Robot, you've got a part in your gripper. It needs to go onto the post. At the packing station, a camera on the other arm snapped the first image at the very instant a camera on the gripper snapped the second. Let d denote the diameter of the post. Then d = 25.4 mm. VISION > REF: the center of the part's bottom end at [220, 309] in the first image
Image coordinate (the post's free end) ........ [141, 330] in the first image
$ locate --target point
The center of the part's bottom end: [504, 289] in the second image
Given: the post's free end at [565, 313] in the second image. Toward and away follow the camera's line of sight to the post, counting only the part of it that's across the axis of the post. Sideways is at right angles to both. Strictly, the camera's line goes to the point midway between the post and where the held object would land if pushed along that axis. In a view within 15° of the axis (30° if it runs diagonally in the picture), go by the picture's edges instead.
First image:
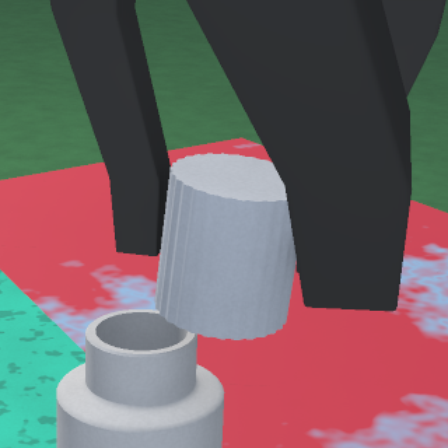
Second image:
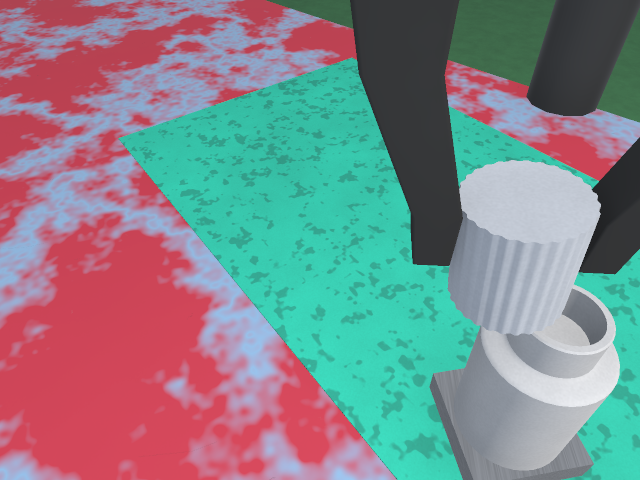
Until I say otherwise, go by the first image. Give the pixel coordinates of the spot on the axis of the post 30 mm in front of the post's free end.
[143, 205]
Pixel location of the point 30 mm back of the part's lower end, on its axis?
[239, 181]
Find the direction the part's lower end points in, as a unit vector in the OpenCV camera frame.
[-0.13, 0.92, 0.38]
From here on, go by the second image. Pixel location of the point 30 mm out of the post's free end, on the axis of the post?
[610, 234]
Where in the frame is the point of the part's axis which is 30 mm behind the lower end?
[525, 201]
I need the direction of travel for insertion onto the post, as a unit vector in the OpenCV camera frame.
[0.02, 0.72, 0.70]
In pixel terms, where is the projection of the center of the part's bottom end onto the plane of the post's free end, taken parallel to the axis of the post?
[497, 307]
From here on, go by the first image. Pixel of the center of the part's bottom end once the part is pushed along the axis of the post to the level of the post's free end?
[219, 342]
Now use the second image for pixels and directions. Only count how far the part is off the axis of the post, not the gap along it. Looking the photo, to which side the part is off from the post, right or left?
Left
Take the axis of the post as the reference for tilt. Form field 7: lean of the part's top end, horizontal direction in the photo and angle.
Left, 5°
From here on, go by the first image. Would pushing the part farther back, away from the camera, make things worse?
No
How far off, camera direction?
4.9 mm too close to the camera.
